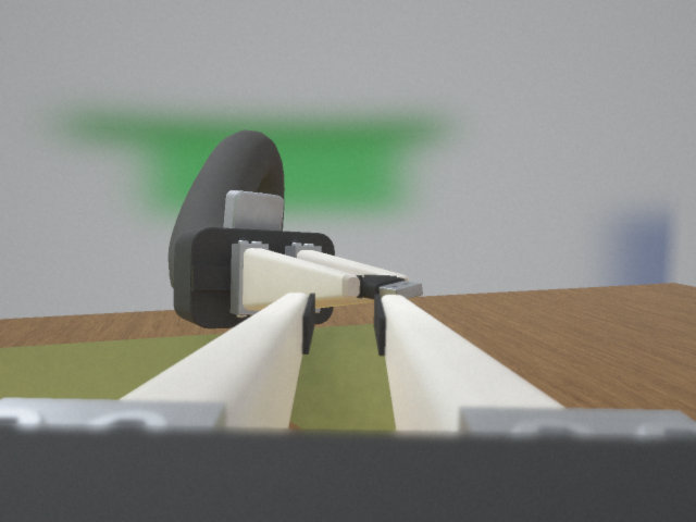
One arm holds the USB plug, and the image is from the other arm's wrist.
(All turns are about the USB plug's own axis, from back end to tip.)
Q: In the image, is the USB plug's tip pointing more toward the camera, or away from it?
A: Toward
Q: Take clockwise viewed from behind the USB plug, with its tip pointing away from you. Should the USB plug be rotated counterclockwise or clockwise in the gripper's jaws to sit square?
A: Counterclockwise
